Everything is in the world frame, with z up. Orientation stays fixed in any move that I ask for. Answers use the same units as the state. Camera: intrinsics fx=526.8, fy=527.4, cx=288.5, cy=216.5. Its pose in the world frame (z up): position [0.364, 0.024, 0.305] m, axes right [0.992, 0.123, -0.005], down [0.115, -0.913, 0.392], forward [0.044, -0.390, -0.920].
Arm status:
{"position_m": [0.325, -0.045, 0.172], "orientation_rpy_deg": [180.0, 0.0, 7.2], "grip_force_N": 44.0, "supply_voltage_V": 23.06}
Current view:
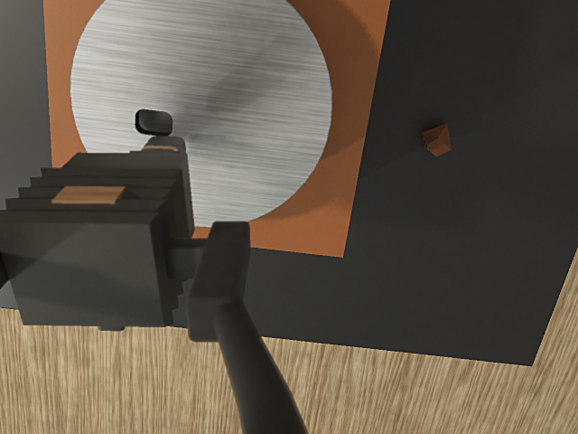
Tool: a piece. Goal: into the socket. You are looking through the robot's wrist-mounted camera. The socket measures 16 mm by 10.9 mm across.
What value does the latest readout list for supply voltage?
23.06 V
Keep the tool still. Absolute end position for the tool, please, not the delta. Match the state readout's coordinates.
[0.325, -0.045, 0.172]
